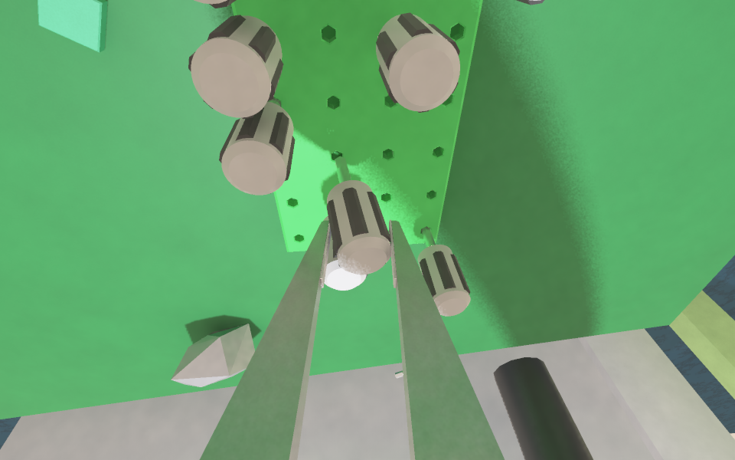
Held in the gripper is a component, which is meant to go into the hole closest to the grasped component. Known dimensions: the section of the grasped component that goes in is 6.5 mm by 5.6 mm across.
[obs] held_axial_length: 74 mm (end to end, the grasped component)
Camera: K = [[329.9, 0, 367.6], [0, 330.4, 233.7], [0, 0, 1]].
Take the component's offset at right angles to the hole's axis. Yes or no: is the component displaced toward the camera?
Yes

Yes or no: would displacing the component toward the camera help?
No

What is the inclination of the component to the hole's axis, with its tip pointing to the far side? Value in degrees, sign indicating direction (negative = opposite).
-4
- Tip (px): (340, 160)
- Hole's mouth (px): (336, 157)
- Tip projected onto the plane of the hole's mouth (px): (339, 154)
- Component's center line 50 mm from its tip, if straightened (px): (343, 216)
